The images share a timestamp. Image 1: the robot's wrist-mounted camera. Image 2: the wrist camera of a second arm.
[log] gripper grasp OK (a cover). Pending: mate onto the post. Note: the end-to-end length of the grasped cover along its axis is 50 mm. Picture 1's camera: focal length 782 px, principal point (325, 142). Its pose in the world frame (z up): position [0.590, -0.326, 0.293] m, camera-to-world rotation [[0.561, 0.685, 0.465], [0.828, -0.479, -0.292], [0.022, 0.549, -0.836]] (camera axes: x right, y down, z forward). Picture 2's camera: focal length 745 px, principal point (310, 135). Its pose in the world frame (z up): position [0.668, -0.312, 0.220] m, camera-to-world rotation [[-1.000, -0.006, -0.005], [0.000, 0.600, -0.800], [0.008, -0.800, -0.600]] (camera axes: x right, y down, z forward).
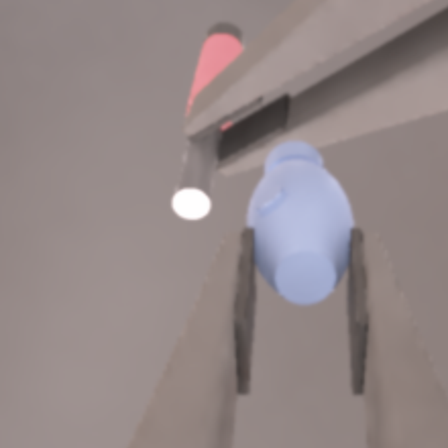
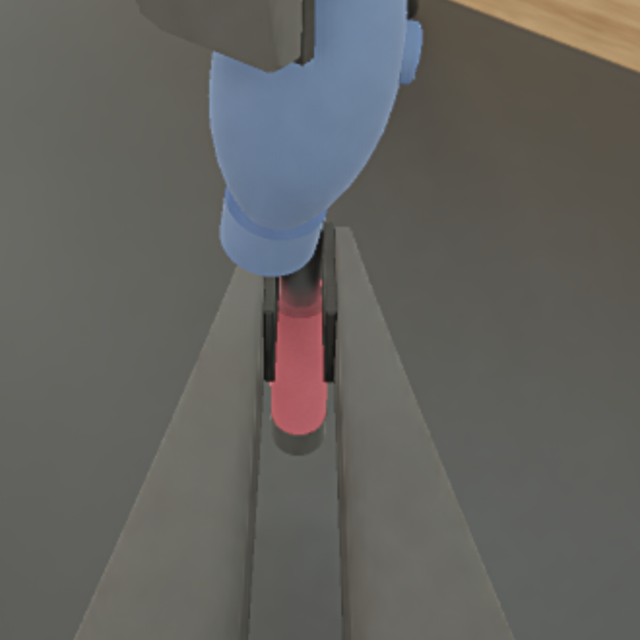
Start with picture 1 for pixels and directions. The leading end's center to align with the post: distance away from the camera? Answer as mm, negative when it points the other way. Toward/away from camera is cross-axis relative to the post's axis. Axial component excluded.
15.0
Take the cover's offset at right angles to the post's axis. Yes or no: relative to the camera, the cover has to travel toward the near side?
No
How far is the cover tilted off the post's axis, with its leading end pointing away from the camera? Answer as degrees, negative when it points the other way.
13
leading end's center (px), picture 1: (294, 168)
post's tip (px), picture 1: (191, 204)
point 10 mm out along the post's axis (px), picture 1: (185, 230)
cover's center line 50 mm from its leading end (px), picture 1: (305, 277)
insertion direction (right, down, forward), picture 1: [-0.02, -0.54, 0.84]
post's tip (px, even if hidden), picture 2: (302, 131)
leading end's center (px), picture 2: (268, 235)
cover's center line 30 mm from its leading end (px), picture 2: (303, 79)
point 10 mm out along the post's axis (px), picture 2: (303, 82)
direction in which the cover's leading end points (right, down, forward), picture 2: [-0.17, 0.67, 0.72]
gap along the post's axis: 1.9 mm
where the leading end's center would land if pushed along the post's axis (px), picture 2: (268, 245)
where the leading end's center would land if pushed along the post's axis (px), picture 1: (294, 163)
